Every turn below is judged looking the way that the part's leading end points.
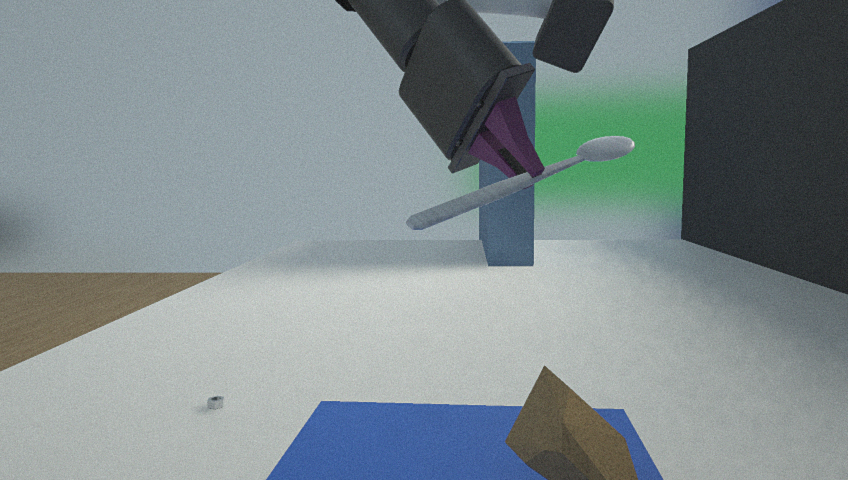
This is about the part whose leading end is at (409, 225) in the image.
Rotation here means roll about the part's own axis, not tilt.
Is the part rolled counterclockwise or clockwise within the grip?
Clockwise
